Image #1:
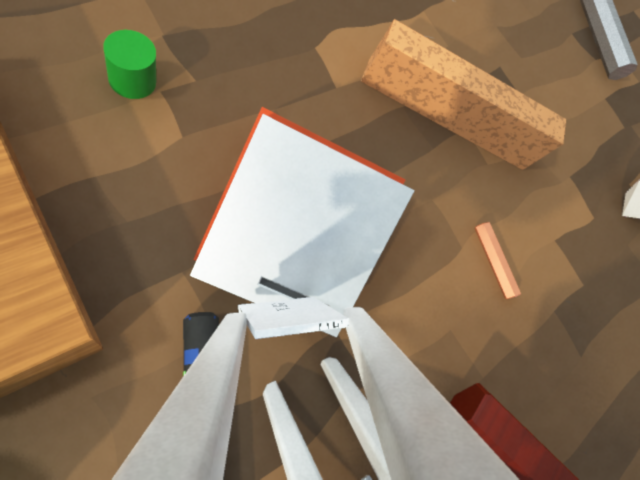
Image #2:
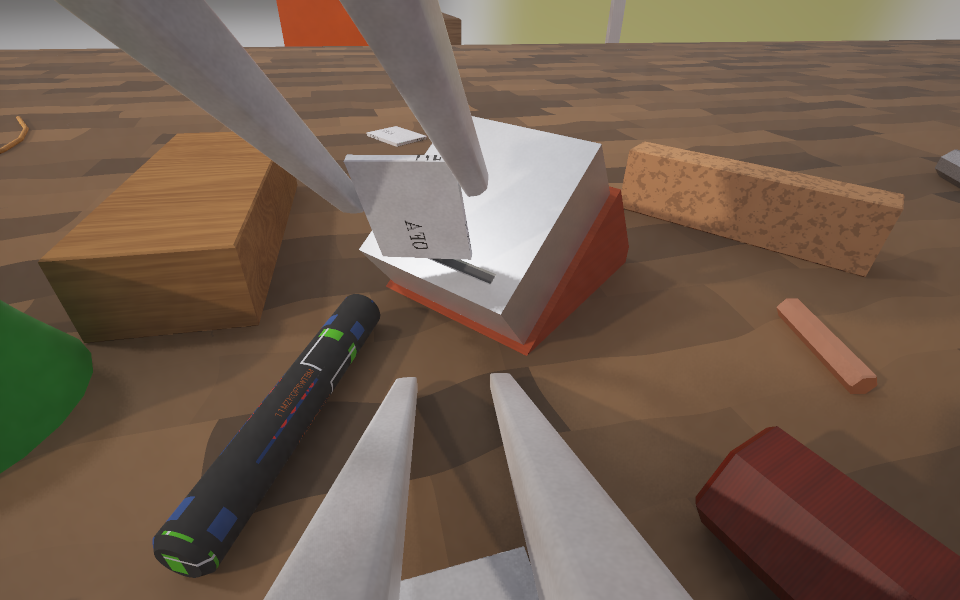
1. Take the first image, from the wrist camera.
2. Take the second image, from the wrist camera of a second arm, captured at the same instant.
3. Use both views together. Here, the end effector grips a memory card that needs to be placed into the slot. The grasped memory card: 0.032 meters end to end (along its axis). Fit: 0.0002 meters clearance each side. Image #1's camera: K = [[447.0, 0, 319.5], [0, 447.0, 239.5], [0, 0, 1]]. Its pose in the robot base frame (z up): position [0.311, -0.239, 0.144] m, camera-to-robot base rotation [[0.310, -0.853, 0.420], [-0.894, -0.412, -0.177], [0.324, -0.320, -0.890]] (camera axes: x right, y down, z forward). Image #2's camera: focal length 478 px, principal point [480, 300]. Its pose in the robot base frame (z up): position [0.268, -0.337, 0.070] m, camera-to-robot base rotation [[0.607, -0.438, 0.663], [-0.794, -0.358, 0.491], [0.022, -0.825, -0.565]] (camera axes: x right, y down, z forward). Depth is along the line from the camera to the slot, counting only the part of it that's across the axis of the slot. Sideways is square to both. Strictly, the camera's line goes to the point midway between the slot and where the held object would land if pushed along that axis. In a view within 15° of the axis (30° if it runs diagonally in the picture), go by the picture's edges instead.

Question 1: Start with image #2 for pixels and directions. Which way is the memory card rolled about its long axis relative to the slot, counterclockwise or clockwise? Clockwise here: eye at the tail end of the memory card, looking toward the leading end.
counterclockwise
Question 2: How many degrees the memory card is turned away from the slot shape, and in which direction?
27° counterclockwise
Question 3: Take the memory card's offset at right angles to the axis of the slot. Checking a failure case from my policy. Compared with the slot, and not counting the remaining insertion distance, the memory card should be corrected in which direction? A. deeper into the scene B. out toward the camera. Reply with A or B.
B
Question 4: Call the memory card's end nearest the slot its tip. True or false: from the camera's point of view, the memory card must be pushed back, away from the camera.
False
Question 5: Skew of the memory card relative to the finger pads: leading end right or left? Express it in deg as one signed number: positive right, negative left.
-13
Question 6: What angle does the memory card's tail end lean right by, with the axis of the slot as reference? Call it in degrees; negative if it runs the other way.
16
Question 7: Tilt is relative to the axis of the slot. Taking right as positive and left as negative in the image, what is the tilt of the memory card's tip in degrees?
-16°
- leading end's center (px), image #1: [277, 304]
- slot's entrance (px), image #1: [294, 295]
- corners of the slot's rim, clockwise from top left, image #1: [261, 277], [328, 306], [325, 312], [258, 284]
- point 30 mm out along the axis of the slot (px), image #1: [297, 335]
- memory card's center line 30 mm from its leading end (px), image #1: [301, 326]
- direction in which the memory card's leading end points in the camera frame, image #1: [-0.30, -0.05, 0.95]
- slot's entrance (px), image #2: [456, 264]
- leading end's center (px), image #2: [427, 255]
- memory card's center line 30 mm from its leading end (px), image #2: [400, 165]
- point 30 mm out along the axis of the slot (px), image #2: [404, 198]
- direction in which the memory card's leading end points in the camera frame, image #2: [0.10, 0.57, 0.82]
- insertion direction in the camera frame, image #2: [0.33, 0.42, 0.84]
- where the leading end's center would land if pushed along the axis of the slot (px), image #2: [437, 266]
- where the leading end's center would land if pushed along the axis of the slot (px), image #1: [277, 296]
